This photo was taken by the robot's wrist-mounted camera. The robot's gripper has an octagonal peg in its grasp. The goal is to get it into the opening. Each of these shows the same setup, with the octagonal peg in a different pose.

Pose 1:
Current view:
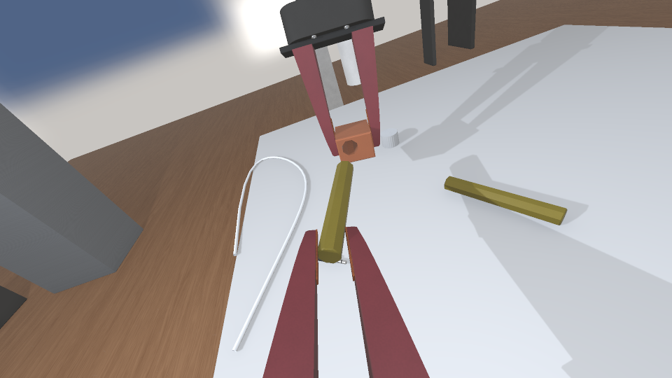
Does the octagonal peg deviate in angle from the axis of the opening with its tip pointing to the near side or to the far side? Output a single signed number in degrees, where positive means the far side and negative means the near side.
-5

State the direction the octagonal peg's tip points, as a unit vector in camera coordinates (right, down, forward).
[0.13, -0.63, 0.76]

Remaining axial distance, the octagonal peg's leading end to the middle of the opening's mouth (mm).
Hard to tell from this far: roughly 21 to 50 mm. A closer look would settle it.

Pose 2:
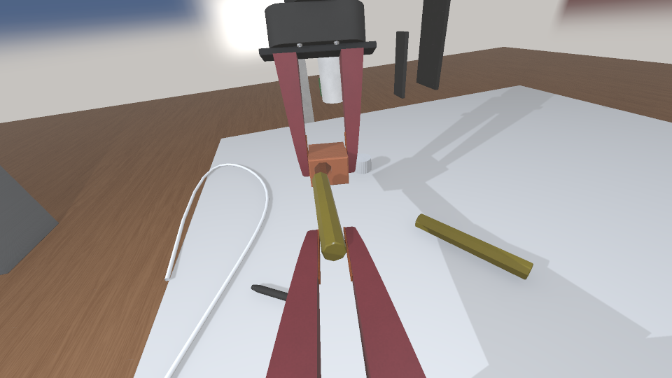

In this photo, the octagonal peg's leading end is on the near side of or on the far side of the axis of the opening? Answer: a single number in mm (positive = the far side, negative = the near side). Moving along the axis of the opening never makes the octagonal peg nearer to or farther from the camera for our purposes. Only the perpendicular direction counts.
5

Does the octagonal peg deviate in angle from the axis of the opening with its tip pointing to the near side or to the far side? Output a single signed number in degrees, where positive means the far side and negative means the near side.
0

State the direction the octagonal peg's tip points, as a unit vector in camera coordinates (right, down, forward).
[-0.14, -0.49, 0.86]

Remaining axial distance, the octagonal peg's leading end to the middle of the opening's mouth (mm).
10 mm

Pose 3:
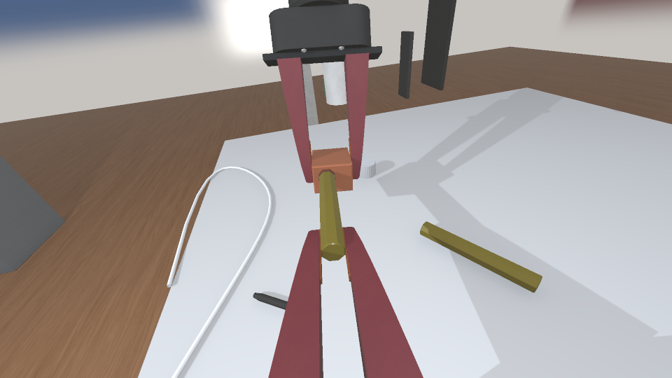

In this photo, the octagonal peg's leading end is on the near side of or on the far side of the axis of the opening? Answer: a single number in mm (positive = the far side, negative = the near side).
0

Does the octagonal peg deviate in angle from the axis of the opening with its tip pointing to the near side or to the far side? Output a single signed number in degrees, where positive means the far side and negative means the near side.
0

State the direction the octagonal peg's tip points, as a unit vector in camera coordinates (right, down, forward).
[-0.07, -0.50, 0.86]

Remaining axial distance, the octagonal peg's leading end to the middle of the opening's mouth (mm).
3 mm

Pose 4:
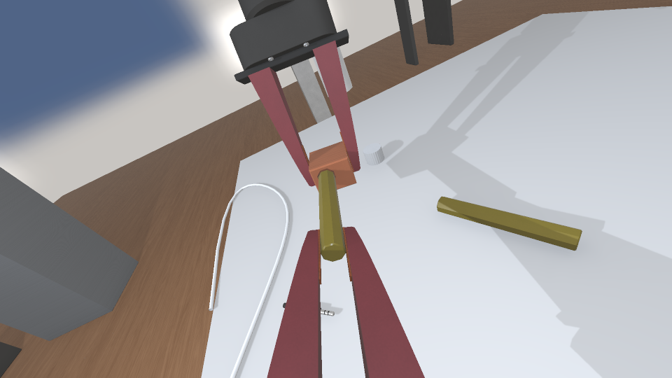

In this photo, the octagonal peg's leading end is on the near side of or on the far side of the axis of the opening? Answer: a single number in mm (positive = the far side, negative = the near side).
0

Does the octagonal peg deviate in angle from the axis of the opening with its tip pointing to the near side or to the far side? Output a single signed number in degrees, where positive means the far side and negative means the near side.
0

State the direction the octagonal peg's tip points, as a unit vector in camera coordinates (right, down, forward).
[-0.07, -0.52, 0.85]

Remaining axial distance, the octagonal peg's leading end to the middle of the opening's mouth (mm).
0 mm

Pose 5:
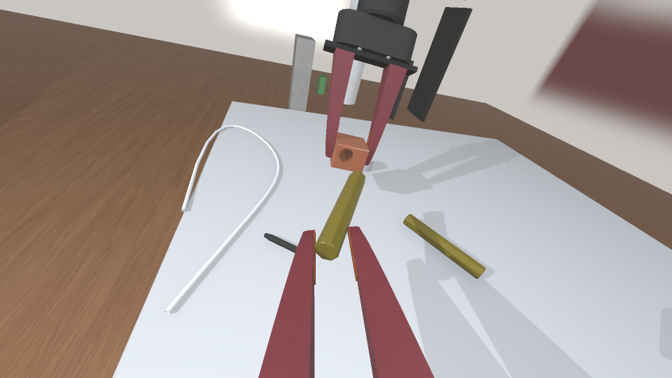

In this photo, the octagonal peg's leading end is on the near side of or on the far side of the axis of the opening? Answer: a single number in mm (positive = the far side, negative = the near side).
-1

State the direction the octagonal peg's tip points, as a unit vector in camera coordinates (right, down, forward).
[0.27, -0.50, 0.82]

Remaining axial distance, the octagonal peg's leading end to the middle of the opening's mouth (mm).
Hard to tell from this far: roughly 34 to 64 mm. A closer look would settle it.

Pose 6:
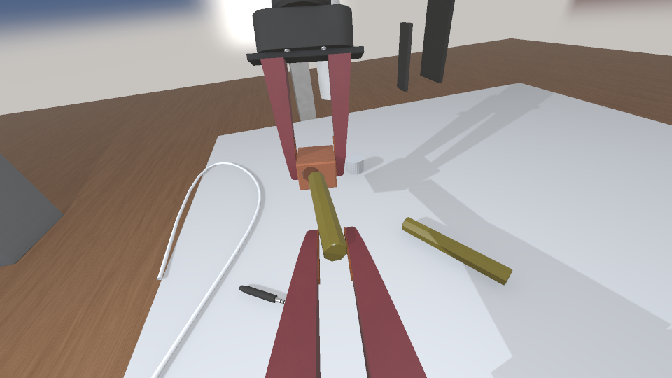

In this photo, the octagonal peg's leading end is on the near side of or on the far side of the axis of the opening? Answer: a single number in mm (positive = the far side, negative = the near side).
-3

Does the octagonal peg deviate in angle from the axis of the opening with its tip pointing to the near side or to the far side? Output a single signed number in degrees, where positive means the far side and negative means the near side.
1

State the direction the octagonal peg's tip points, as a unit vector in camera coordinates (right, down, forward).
[-0.19, -0.50, 0.84]

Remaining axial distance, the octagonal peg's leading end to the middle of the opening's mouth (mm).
13 mm
